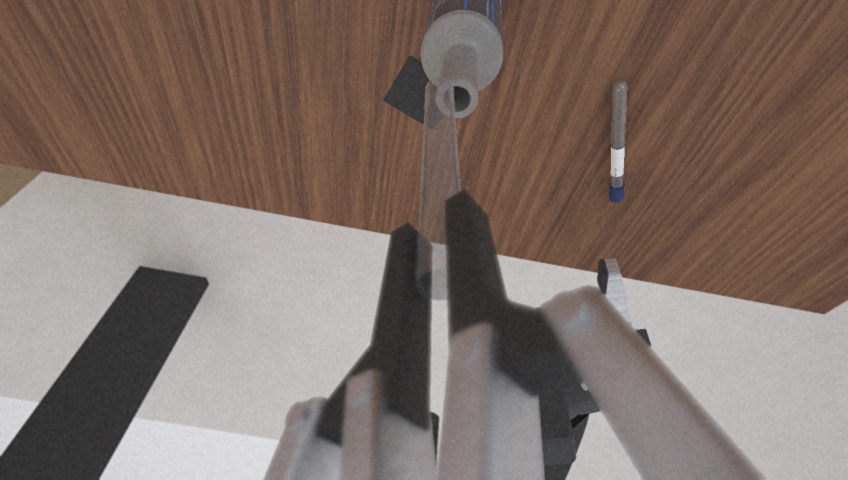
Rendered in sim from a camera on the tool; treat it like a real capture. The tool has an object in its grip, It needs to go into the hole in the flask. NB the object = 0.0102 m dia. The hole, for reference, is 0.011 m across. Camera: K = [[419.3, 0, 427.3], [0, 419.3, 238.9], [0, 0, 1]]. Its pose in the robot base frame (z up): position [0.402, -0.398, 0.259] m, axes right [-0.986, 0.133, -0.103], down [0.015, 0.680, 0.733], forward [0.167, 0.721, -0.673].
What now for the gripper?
Tilt the object's back end 5° to the left and 5° further from the camera, pivoting on its tip. Shift the object 7 mm to the right and 8 mm further from the camera. Then push it straight in.

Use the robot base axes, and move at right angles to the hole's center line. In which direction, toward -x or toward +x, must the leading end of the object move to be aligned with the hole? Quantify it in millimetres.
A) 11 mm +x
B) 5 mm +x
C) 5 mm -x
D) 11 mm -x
C

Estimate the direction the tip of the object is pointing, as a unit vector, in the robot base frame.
[0.10, 0.07, -0.99]

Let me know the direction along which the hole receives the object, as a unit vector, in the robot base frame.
[0.00, 0.00, -1.00]

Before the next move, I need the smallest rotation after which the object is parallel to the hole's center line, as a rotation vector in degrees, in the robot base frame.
[-4, 6, 0]
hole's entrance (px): (456, 99)
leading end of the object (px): (439, 90)
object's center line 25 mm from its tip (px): (439, 122)
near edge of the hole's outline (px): (458, 86)
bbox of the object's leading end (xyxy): [425, 76, 453, 103]
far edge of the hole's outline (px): (454, 111)
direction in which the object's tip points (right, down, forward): [0.02, -0.68, 0.74]
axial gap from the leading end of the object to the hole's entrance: 9 mm
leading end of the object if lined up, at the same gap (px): (455, 111)
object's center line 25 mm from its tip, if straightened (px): (432, 128)
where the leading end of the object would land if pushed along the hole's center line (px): (441, 78)
